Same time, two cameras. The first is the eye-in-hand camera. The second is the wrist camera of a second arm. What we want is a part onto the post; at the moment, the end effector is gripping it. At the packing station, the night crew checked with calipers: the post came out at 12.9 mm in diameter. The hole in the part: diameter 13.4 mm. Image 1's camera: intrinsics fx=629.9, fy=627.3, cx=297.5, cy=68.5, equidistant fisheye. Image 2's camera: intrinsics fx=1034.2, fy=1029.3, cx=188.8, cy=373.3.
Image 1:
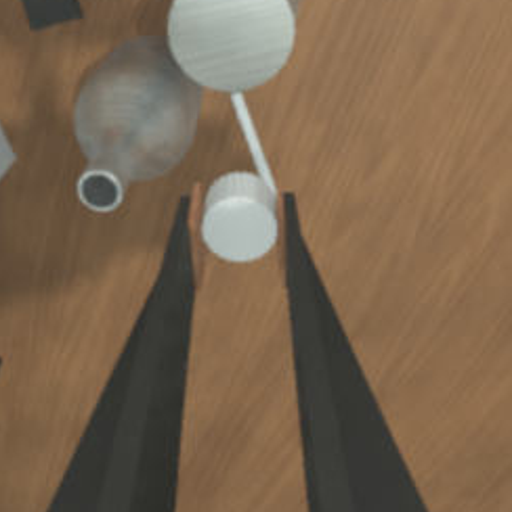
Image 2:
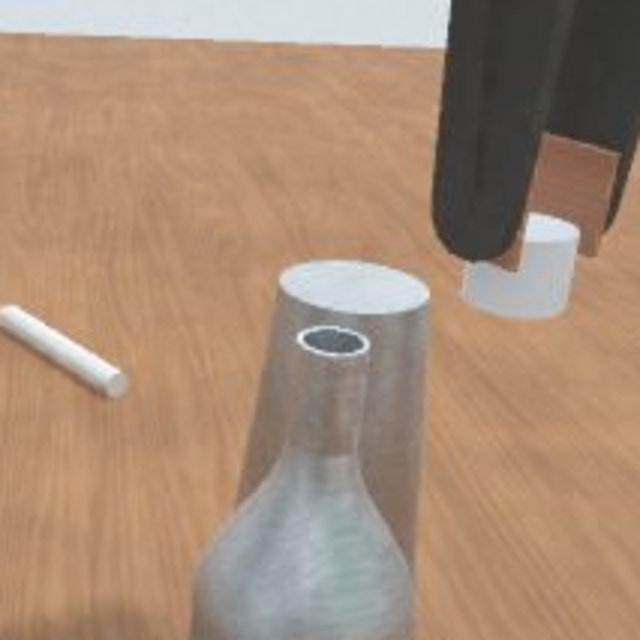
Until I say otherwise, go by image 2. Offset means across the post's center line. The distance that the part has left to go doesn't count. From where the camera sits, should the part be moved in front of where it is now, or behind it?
in front

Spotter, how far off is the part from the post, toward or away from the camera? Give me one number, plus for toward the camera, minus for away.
-25.2 mm

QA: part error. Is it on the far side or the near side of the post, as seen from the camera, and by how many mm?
Far side, 25.2 mm

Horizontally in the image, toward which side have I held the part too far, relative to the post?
The right.
